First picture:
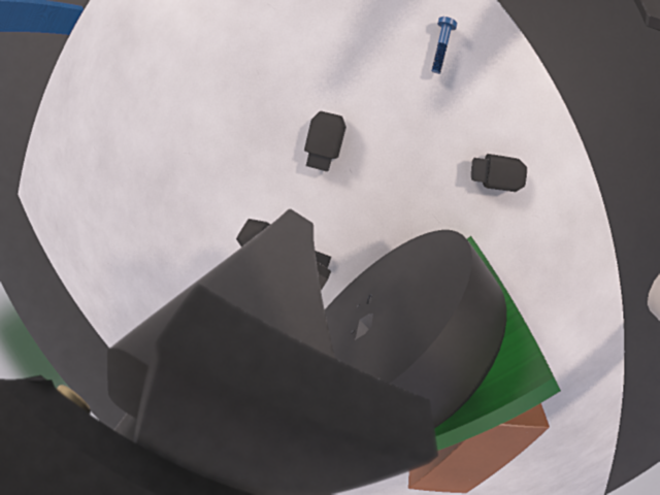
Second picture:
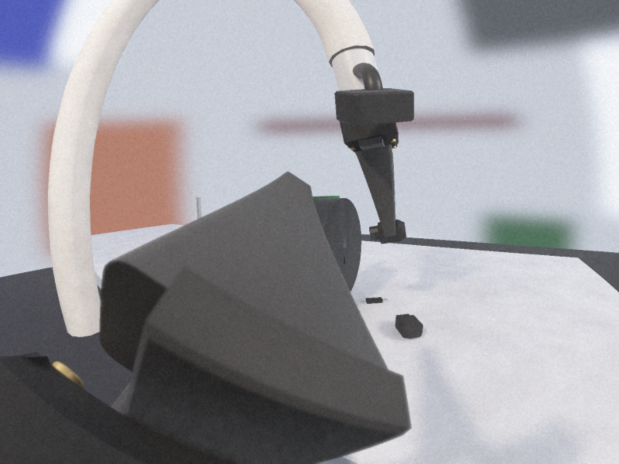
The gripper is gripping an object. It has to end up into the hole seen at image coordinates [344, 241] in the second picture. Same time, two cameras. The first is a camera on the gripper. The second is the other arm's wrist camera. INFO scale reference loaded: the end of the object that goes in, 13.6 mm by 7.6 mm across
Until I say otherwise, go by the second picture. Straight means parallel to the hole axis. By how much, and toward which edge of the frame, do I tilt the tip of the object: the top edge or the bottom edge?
11° toward the top edge
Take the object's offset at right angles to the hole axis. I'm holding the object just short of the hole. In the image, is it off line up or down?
up
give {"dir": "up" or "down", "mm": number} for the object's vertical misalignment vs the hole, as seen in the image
{"dir": "up", "mm": 7.8}
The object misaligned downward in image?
No
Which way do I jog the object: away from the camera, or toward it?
away
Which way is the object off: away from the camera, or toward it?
toward
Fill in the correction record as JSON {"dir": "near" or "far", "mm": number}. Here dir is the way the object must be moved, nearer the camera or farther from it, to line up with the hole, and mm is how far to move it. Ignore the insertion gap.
{"dir": "far", "mm": 8.3}
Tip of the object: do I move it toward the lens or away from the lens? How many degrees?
Away from the lens, 9°
